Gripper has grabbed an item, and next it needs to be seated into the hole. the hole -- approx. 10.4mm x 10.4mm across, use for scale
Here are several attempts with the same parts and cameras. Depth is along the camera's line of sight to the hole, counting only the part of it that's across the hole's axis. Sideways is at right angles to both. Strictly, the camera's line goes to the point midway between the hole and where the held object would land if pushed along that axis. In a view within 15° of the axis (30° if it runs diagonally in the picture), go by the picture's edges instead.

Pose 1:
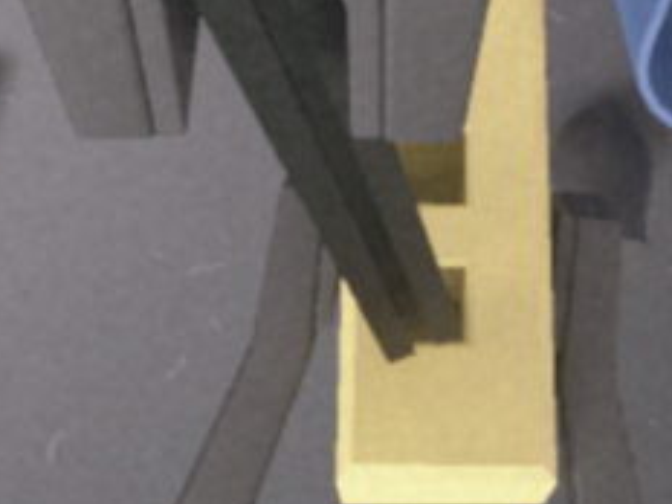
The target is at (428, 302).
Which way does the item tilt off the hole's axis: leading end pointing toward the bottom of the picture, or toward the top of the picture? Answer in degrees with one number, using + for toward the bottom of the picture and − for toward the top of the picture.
4

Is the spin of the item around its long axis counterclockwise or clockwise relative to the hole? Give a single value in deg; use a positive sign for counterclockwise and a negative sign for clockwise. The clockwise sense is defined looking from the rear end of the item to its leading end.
20

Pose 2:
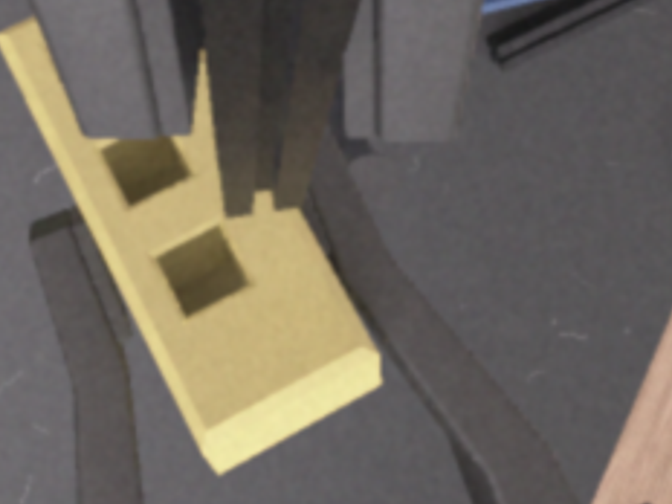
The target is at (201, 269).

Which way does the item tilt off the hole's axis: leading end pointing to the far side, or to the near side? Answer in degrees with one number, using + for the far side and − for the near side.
12

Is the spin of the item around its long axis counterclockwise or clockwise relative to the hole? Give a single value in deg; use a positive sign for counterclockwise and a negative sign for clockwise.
-19

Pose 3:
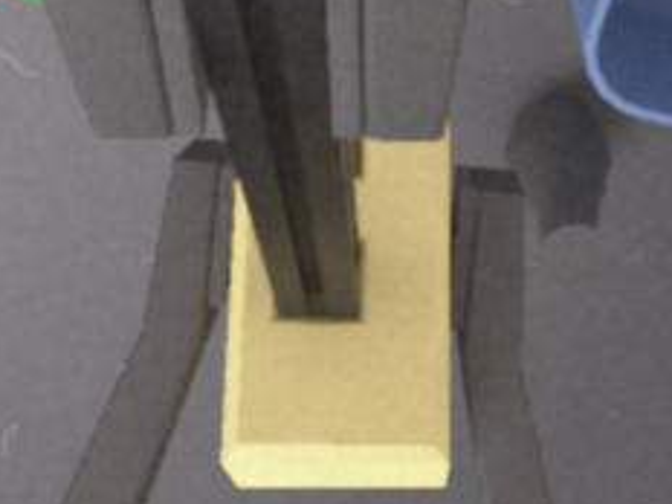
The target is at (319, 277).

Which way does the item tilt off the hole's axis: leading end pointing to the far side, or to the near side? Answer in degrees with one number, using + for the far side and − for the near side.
0

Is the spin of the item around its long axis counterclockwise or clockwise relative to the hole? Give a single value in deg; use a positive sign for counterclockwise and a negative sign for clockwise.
0

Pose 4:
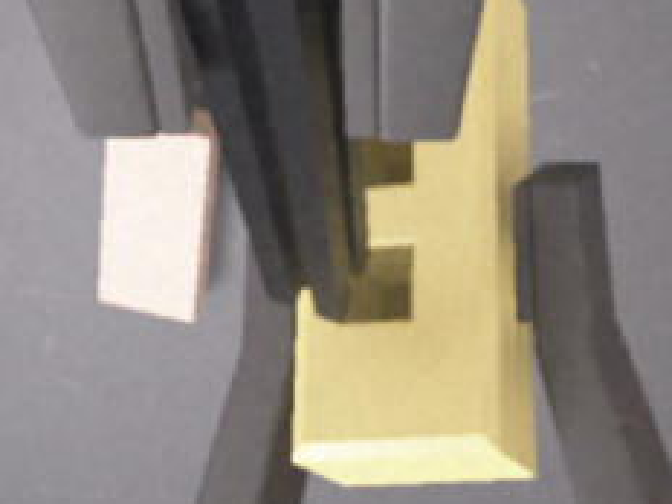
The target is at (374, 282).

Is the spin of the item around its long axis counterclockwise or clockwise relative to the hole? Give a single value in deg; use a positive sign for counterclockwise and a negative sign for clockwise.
-20

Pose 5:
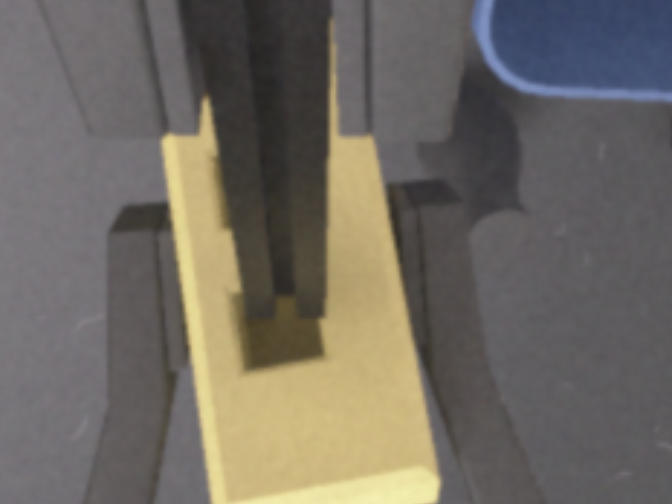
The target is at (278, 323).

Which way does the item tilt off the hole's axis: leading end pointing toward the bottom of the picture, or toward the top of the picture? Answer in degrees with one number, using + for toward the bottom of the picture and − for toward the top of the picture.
0

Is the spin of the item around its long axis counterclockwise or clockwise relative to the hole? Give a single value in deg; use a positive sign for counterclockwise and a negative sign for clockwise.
-11
